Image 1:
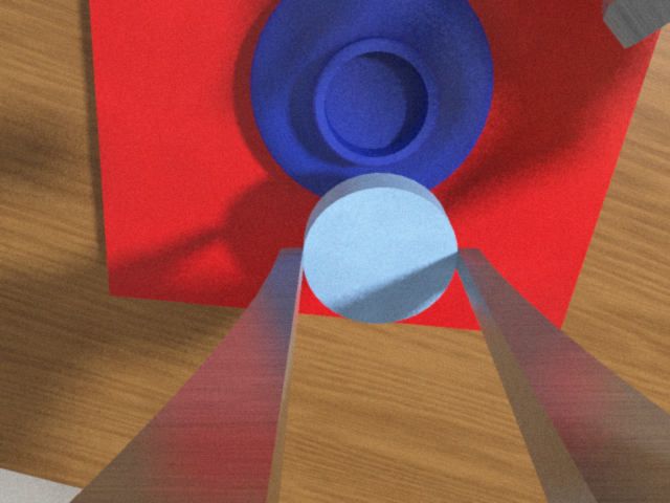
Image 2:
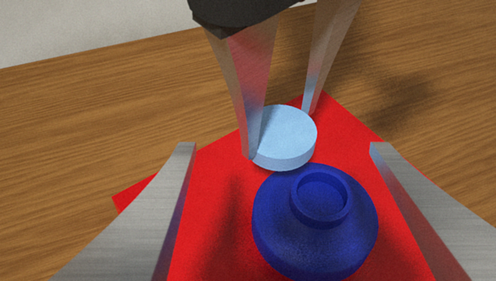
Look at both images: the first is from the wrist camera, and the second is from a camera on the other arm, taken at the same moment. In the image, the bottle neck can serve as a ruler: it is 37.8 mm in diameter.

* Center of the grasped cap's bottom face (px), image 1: (377, 241)
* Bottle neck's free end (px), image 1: (376, 106)
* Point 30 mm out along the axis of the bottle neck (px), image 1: (384, 128)
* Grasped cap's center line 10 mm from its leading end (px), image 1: (379, 257)
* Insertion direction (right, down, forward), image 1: [0.00, -0.42, 0.91]
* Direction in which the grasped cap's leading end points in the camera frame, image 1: [0.00, -0.47, 0.88]
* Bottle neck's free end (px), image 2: (322, 193)
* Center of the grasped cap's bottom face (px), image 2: (278, 142)
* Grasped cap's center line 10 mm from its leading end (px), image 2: (279, 132)
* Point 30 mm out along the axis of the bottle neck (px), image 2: (331, 163)
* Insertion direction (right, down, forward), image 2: [-0.05, 0.63, 0.78]
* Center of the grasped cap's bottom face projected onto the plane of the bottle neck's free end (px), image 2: (276, 156)
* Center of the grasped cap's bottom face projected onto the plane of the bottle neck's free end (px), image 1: (374, 224)
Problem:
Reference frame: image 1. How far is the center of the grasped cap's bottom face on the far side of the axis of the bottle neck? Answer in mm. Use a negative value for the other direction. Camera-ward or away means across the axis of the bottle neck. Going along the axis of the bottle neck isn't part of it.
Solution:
36.9
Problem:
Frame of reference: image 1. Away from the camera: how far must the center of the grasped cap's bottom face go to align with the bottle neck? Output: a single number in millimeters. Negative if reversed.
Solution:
-36.9
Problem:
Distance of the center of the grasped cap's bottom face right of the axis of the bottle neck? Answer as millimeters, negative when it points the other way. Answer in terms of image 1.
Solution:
-8.8
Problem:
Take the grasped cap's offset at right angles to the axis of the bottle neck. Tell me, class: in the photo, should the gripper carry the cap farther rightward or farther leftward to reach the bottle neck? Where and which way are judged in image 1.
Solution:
It should carry it farther rightward.
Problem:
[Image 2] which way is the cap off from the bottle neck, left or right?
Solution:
left
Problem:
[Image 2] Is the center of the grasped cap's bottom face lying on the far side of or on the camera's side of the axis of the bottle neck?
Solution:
Far side
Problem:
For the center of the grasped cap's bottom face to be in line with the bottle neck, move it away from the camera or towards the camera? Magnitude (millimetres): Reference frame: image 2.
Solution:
19.3 mm towards
